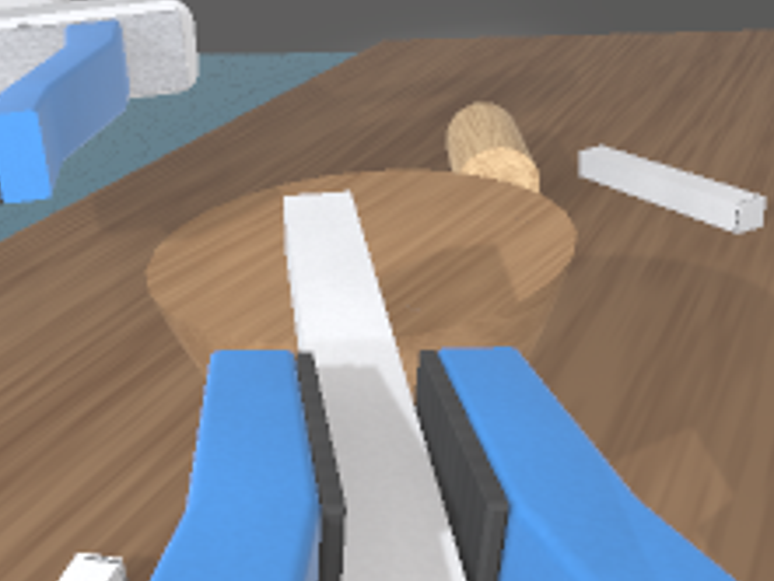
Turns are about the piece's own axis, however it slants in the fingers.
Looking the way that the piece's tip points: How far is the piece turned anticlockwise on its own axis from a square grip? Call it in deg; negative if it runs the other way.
+4

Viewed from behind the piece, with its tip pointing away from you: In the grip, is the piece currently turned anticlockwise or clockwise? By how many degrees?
4 deg anticlockwise
